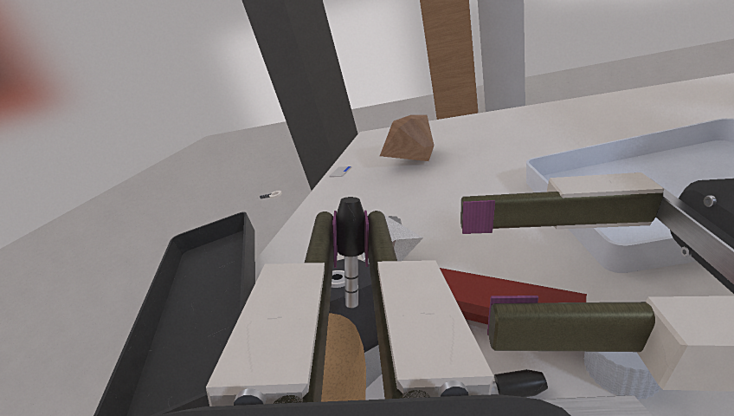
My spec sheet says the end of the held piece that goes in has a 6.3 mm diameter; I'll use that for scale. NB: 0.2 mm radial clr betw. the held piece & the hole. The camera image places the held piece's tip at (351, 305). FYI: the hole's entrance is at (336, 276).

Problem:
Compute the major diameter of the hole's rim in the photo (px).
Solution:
12 px
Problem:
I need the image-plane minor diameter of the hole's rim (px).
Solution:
6 px
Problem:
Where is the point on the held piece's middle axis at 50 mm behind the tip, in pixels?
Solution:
(350, 209)
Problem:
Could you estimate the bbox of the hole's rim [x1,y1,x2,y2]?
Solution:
[331, 274, 342, 280]
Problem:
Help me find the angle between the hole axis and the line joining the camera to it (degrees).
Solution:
59°
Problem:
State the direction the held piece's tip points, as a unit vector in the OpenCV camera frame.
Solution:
[0.00, 0.94, 0.34]
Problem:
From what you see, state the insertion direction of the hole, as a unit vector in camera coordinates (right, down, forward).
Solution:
[0.02, 0.94, 0.33]
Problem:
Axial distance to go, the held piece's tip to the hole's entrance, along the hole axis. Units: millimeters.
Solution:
2.4 mm
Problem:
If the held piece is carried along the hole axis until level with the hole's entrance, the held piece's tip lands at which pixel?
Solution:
(351, 309)
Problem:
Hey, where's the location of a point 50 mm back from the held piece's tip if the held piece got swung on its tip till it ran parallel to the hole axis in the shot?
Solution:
(348, 209)
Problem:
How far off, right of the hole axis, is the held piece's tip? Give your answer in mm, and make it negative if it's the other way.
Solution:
7.1
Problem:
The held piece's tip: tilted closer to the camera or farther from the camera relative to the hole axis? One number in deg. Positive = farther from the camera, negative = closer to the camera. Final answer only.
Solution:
0
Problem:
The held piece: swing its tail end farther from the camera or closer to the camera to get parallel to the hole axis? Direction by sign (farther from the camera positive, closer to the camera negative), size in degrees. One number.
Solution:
0
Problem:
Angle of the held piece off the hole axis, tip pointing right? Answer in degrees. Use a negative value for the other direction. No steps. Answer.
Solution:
-1
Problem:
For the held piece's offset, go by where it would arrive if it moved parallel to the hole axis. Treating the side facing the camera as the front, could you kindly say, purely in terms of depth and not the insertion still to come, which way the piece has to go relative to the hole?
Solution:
Toward the back
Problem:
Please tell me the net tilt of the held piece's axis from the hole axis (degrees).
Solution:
1°
